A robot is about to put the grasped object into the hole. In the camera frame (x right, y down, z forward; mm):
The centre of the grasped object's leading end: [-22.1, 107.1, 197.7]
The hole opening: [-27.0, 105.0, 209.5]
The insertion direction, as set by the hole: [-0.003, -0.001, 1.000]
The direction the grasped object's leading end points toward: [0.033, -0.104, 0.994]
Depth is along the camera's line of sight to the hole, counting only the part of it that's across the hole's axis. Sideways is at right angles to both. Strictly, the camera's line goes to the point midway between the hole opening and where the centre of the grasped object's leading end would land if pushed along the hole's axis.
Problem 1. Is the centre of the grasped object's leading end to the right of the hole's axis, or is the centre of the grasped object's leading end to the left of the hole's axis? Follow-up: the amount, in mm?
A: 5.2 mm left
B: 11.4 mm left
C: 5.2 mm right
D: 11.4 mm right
C

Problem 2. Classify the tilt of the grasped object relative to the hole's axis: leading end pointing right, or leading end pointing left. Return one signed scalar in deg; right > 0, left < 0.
1

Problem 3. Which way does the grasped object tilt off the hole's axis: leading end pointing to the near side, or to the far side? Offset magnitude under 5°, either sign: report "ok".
Near side

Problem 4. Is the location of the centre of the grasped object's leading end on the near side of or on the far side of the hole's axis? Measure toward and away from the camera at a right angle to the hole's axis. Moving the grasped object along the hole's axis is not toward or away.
Far side
